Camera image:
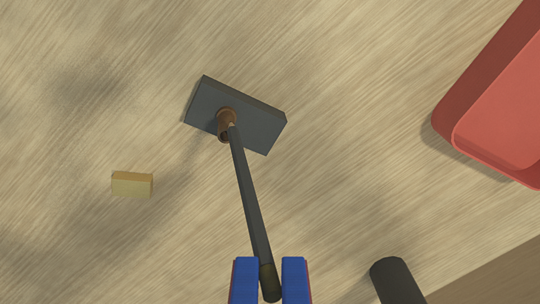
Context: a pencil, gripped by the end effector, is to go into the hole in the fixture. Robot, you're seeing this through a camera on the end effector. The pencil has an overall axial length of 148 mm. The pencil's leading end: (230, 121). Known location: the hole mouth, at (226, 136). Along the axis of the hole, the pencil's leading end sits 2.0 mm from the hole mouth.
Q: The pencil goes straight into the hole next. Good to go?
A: No. Swing the pencil's rear end 7° to the left and 4° toward the viewer, pivoting on its leading end. Move the pencil 3.2 mm to the left and 14.3 mm away from the viewer. Then slide it straight in.
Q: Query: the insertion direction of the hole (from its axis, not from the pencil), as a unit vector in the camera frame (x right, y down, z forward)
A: [-0.10, -0.53, 0.85]
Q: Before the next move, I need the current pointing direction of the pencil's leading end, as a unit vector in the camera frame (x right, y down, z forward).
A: [-0.22, -0.58, 0.79]
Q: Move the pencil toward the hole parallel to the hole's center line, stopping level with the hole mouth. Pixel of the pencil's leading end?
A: (230, 120)
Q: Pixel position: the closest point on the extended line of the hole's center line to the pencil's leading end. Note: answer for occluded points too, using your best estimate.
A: (225, 137)
